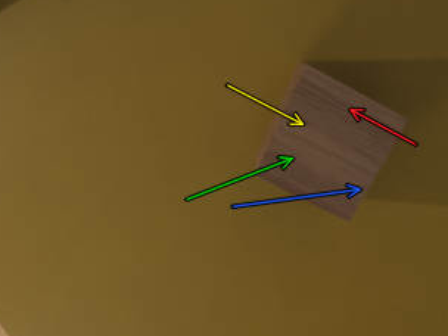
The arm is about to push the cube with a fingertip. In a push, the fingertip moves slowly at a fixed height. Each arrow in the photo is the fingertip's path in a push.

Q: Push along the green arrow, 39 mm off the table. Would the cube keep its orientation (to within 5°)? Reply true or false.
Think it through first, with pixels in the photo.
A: The push goes from (186, 199) to (292, 158).
In the photo, it goes mostly right.
The center of mass is at (323, 139). Projected to the push's height, it's at (326, 144).
The push's line passes through the center of mass.
Pushing right, through the center of mass, slides it with almost no turn.
Answer: true
